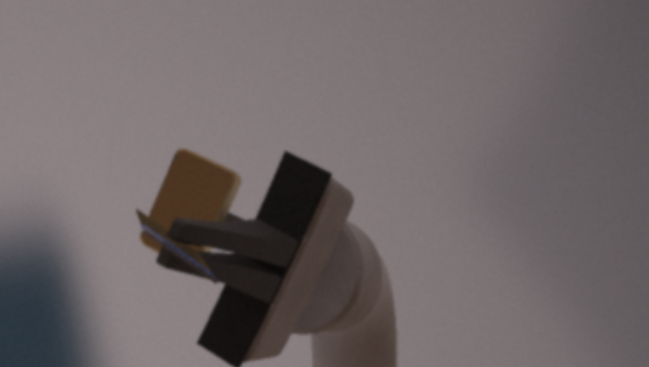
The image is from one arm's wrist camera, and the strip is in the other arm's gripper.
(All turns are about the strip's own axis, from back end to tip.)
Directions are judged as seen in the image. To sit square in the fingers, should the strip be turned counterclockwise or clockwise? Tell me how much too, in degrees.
11 degrees counterclockwise
